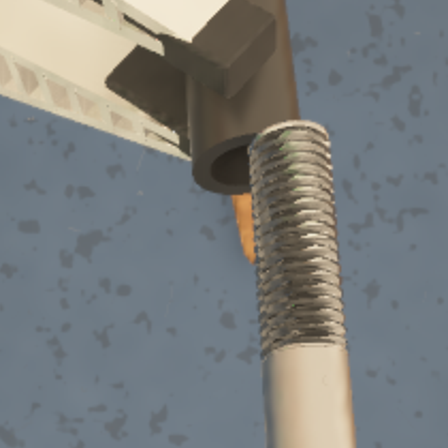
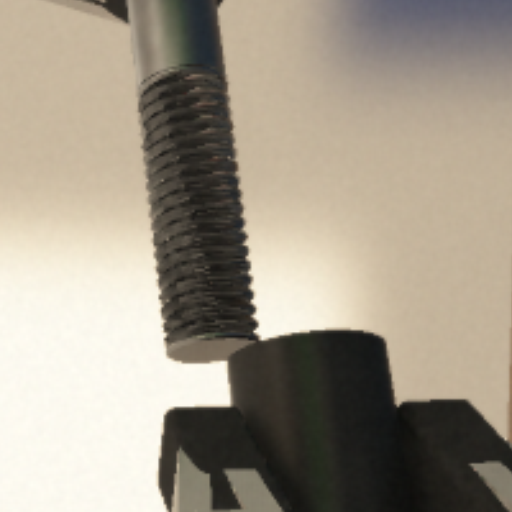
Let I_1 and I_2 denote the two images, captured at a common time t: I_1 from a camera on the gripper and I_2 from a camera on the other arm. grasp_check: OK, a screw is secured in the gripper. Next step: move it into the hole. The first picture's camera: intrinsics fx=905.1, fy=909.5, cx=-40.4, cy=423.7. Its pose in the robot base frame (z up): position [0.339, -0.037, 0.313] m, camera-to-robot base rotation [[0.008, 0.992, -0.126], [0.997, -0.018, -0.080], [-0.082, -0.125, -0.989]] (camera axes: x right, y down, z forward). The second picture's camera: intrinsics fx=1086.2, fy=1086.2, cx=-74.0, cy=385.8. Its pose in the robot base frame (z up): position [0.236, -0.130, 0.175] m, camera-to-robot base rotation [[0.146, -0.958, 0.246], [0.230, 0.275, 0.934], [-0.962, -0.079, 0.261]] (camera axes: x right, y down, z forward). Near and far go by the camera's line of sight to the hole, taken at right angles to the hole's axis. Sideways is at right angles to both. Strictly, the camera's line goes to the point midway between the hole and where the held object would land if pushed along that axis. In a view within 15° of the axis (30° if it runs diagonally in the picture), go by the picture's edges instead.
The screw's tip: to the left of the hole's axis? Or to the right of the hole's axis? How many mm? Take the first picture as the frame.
6 mm right

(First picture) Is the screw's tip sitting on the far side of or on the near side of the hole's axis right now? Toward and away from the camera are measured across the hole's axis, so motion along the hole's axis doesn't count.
near side

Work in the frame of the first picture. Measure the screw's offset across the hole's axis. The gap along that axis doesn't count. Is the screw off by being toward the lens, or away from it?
Toward the lens, 9 mm.

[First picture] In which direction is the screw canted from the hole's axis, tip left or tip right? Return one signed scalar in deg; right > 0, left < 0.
+2

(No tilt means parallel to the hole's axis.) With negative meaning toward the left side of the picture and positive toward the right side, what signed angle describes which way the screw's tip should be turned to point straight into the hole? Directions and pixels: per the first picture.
-2°

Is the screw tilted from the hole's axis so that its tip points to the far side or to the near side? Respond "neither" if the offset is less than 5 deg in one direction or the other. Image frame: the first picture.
neither
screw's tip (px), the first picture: (288, 142)
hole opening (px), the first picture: (247, 165)
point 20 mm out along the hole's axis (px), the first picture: (258, 274)
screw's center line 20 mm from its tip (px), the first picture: (296, 258)
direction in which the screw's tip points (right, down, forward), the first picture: [0.05, -0.95, 0.31]
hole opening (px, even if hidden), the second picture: (304, 355)
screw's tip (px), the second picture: (213, 351)
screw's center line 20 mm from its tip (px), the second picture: (195, 202)
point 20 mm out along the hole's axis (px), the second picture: (283, 201)
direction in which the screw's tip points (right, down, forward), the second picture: [0.05, 0.97, -0.25]
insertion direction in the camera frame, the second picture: [0.03, 0.96, -0.29]
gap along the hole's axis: 3 mm
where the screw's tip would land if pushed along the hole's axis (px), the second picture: (215, 372)
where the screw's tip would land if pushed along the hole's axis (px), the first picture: (286, 127)

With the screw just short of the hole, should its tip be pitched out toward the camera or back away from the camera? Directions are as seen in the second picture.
Out toward the camera

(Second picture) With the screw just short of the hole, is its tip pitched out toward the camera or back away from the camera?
Back away from the camera
